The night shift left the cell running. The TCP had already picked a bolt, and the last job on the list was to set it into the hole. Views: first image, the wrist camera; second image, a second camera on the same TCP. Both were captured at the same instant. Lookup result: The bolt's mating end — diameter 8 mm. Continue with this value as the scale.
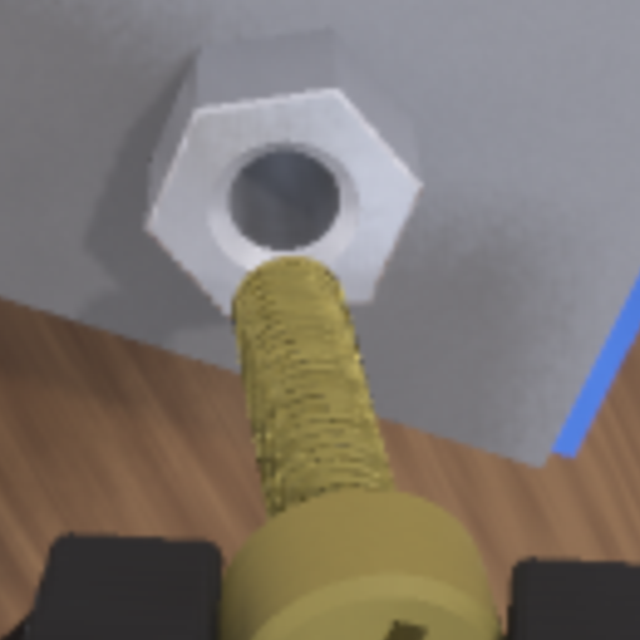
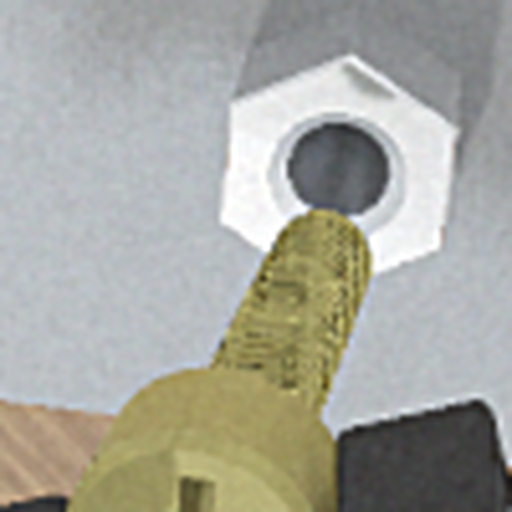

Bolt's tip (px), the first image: (287, 302)
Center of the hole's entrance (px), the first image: (284, 210)
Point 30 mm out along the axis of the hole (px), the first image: (292, 433)
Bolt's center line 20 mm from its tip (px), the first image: (325, 479)
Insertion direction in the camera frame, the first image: [-0.09, -0.35, 0.93]
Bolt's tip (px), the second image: (323, 256)
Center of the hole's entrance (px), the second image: (337, 178)
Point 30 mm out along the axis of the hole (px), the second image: (303, 368)
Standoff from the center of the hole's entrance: 13.8 mm
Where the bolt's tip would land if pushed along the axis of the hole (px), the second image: (337, 178)
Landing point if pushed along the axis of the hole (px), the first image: (284, 210)

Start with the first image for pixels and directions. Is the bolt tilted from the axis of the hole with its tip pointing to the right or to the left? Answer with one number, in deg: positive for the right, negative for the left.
-6

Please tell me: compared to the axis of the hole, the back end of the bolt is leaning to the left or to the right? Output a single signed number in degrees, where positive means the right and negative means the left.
6

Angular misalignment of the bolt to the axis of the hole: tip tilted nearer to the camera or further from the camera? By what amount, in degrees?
3° nearer

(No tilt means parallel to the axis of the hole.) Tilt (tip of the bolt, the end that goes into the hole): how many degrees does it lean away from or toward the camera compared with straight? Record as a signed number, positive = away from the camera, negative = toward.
-3°
